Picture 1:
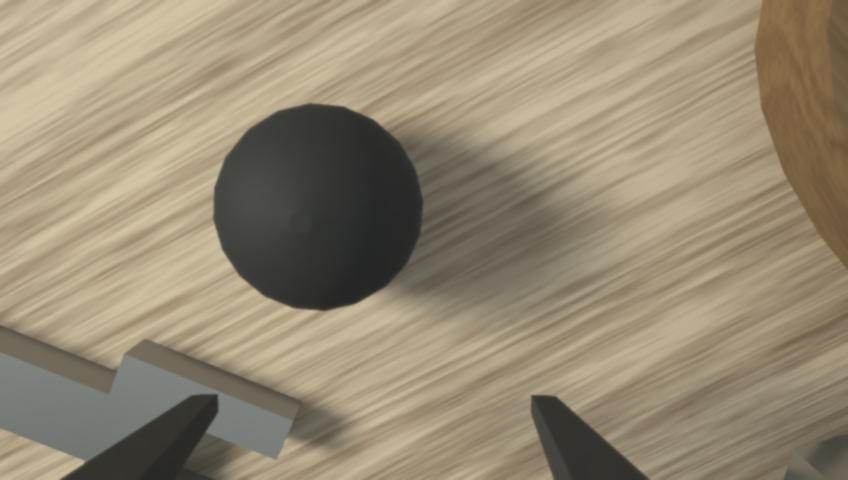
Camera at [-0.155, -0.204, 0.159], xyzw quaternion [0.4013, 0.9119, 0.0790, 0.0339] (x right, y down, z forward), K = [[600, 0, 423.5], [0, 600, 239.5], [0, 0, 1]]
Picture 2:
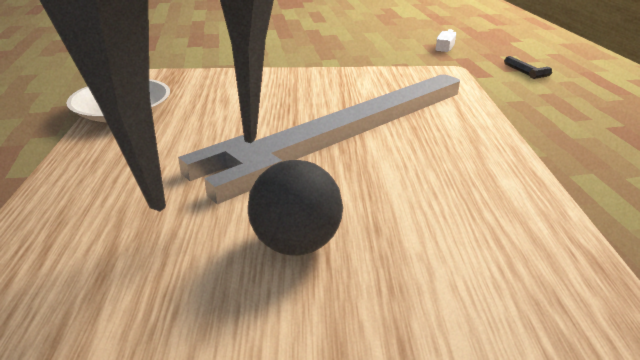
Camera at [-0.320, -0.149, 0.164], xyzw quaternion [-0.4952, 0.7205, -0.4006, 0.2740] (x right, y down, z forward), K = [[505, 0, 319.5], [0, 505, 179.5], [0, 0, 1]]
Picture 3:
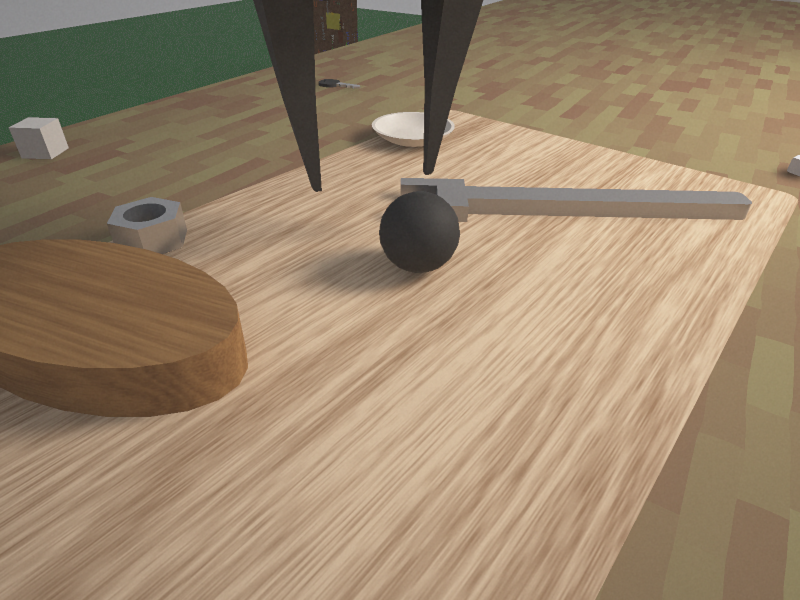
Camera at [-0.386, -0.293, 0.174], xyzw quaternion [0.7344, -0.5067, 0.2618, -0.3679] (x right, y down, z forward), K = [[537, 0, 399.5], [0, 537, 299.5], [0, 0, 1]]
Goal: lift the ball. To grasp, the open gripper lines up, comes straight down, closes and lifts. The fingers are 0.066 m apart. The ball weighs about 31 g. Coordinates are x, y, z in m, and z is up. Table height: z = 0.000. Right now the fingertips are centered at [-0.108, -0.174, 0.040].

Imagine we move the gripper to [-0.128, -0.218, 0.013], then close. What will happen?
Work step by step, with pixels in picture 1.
Open fingertips: [166, 181] and [439, 182]
Their height above the table: 0.013 m
Way in: clear.
The fingers overlap it by 0.032 m from their tips.
Width at the pads: 0.044 m
Once gripped, the pads press on it about 10° from head-on.
Weight: about 31 g
Center of mass: [321, 208], 0.005 m horizontally from the middle of where it's gripped
The pads can hold that.
Answer: It's held firmly, and lifts cleanly.

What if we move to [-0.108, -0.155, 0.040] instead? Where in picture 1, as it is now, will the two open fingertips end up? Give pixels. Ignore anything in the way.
[288, 459] and [595, 460]
